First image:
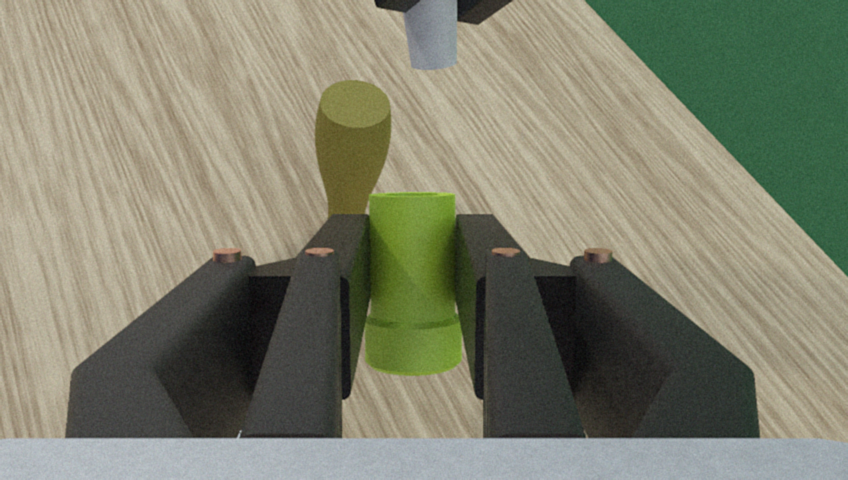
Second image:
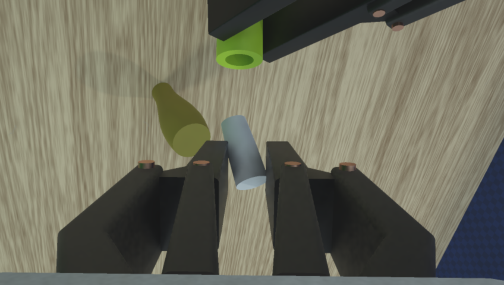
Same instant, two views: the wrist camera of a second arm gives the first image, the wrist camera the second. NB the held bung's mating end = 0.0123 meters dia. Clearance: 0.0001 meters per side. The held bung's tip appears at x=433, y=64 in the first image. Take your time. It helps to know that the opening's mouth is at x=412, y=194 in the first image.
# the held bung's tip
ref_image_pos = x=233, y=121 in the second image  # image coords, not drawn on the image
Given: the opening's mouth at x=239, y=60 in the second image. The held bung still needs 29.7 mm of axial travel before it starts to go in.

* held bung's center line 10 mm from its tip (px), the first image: x=430, y=19
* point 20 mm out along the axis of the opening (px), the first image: x=411, y=108
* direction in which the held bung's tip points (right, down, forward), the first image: [0.09, 0.90, 0.43]
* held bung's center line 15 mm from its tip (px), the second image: x=243, y=154
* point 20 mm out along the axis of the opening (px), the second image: x=238, y=103
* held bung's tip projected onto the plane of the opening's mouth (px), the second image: x=234, y=54
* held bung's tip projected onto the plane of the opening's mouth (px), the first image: x=434, y=194
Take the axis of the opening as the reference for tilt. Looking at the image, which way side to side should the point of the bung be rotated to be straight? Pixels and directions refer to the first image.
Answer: Left
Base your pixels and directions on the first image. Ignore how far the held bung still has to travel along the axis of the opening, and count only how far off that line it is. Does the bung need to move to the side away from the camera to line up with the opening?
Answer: Yes
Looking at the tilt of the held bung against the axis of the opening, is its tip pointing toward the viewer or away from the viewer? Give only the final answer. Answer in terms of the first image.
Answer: away
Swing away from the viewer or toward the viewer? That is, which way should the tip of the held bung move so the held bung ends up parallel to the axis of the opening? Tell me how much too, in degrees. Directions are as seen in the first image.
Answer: 19 degrees toward
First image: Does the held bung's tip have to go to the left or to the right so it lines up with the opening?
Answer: left
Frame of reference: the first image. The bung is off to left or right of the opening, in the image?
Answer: Right
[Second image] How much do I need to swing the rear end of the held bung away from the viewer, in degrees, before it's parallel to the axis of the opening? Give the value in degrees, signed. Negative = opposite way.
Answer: 10
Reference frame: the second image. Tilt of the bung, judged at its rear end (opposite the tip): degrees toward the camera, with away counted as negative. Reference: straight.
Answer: 10°
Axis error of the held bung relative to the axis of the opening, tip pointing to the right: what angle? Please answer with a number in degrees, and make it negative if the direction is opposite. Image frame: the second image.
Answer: -16
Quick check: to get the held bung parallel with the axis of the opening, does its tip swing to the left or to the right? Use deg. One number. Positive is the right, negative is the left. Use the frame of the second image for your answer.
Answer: 16
